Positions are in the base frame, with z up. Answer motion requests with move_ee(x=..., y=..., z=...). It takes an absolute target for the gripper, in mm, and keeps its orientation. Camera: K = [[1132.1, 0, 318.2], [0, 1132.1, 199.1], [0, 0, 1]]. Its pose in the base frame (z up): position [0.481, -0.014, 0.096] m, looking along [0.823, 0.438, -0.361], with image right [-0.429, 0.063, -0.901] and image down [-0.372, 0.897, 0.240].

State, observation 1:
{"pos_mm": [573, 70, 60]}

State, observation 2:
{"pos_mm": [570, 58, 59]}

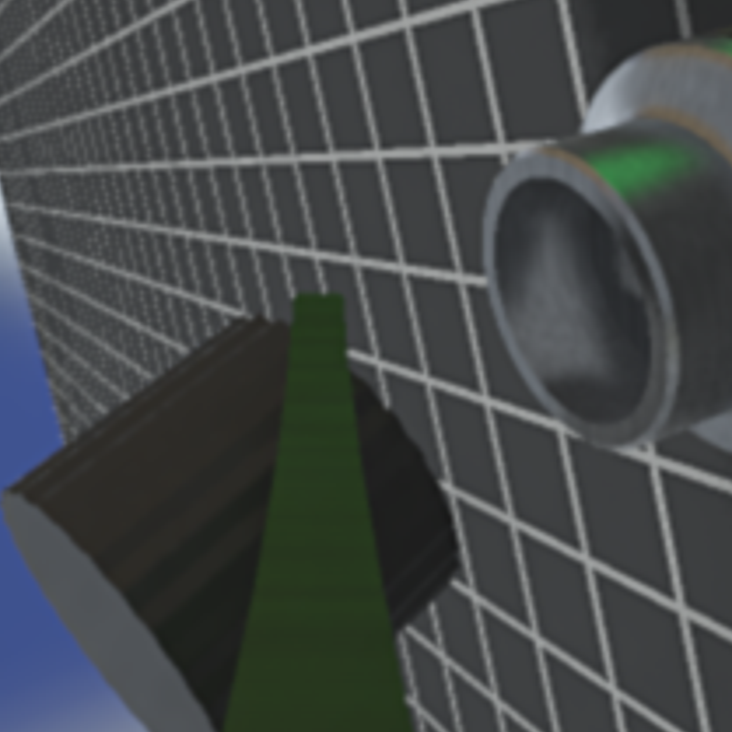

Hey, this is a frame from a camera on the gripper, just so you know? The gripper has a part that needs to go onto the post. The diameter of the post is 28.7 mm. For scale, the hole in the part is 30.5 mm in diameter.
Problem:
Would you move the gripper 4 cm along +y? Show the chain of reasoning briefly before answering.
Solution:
Now at [570, 58, 59]
Move by [0, 40, 0]
x: 570 + 0 = 570
y: 58 + 40 = 98
z: 59 + 0 = 59
Answer: move_ee(x=570, y=98, z=59)
